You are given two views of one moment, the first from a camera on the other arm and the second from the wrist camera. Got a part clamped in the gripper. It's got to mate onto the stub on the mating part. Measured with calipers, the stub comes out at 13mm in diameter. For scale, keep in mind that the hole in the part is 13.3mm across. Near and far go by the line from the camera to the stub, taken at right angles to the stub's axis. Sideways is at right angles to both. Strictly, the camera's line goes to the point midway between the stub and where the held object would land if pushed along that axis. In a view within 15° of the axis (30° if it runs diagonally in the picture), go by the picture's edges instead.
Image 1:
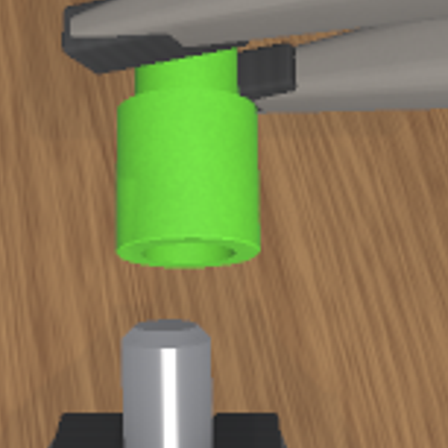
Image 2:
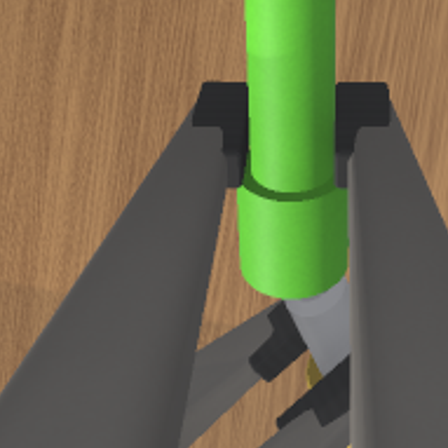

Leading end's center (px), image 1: (188, 253)
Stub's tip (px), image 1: (165, 325)
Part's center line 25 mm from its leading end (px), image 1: (186, 87)
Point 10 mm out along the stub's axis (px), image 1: (164, 256)
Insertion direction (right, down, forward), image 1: [0.01, 0.99, 0.13]
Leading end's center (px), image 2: (294, 261)
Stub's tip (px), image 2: (311, 281)
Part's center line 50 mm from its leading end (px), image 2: (290, 22)
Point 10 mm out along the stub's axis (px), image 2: (295, 248)
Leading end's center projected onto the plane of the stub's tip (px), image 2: (312, 297)
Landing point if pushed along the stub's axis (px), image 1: (189, 326)
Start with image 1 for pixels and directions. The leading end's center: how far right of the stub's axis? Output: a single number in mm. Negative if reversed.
3
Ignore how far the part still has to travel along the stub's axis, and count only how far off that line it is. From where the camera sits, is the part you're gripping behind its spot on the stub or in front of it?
In front
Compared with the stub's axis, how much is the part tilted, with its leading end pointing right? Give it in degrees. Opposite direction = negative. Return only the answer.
-1
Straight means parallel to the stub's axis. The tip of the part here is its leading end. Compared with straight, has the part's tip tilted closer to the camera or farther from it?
Closer to the camera.
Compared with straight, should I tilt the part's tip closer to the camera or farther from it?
Farther from the camera.
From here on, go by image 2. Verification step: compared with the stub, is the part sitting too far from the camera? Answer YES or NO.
NO
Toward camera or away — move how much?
4 mm away from the camera.
